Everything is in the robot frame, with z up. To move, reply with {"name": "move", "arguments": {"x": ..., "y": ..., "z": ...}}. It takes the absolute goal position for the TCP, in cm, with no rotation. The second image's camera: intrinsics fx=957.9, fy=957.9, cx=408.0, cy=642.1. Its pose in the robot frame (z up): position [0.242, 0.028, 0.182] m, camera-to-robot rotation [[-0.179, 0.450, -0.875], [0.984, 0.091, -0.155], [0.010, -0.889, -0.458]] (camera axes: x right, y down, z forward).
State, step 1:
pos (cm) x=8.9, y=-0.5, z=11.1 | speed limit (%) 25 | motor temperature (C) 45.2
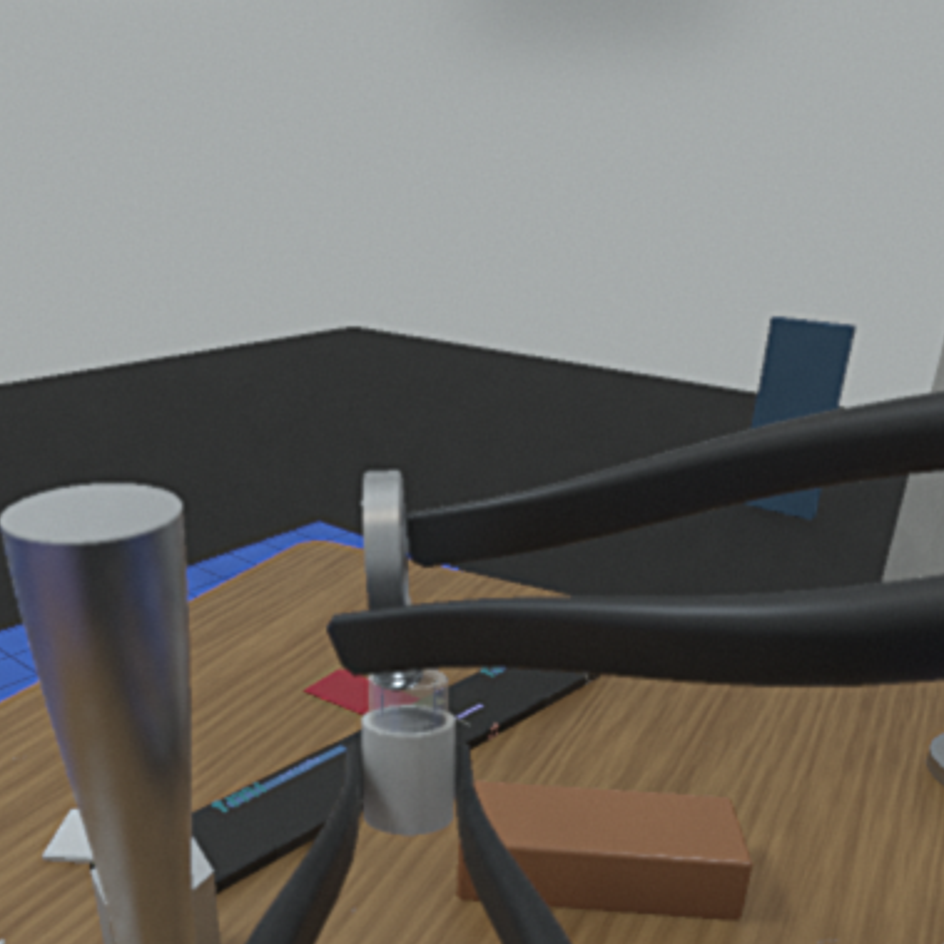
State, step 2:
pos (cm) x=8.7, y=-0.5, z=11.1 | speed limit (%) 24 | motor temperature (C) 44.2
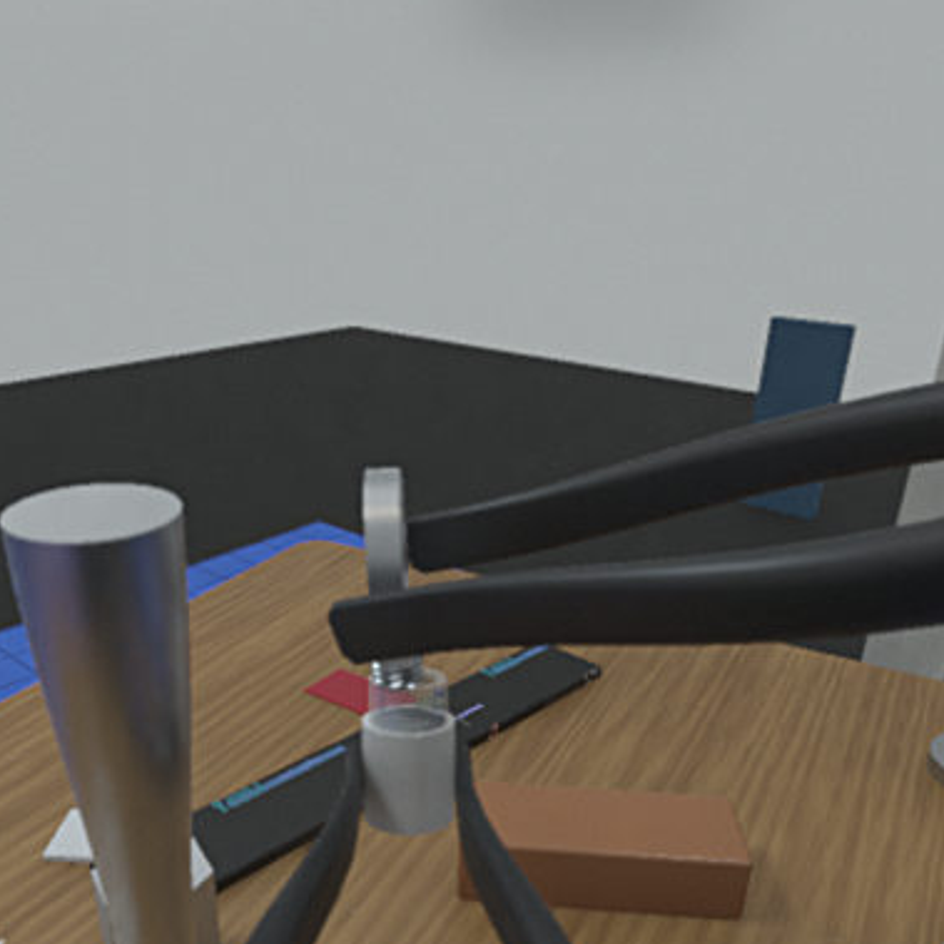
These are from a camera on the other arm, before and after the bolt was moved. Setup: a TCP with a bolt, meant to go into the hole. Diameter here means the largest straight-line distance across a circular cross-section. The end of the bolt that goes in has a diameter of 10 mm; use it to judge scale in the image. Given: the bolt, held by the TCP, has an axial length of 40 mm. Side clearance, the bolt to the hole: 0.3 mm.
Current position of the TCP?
x=8.7, y=-0.5, z=11.1

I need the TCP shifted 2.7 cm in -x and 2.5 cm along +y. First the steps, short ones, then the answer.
Now at x=8.7, y=-0.5, z=11.1
Move by x=-2.7, y=2.5, z=0.0
x: 8.7 - 2.7 = 6.0
y: -0.5 + 2.5 = 2.0
z: 11.1 + 0.0 = 11.1
Final answer: {"name": "move", "arguments": {"x": 6.0, "y": 2.0, "z": 11.1}}
